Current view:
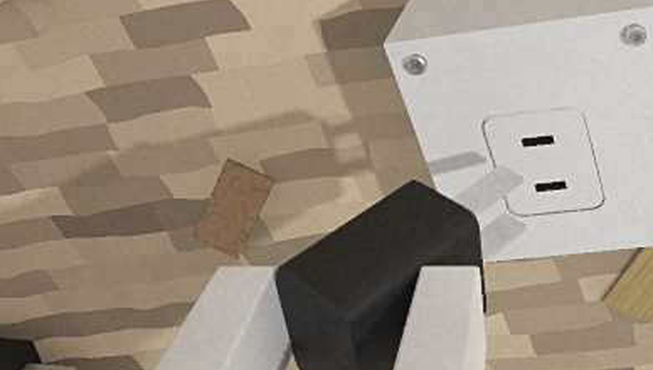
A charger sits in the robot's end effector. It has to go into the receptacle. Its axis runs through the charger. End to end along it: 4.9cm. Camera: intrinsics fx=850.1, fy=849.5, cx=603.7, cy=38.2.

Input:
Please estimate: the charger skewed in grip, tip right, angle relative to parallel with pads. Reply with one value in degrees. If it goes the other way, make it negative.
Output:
37

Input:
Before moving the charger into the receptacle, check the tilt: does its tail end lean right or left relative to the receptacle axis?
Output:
Left

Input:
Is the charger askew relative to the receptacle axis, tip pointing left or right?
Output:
Right

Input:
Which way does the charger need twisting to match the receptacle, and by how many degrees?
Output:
Counterclockwise, 11°

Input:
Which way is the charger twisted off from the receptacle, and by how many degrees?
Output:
Clockwise, 11°

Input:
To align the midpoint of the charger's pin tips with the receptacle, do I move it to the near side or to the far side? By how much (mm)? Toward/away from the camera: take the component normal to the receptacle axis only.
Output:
Far side, 0.4 mm
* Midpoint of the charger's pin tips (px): (514, 196)
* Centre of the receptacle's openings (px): (544, 164)
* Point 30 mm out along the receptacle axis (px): (523, 262)
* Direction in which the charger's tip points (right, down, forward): [0.61, -0.39, 0.69]
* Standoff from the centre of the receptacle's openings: 12.9 mm
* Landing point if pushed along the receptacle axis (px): (524, 158)
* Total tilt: 33 degrees
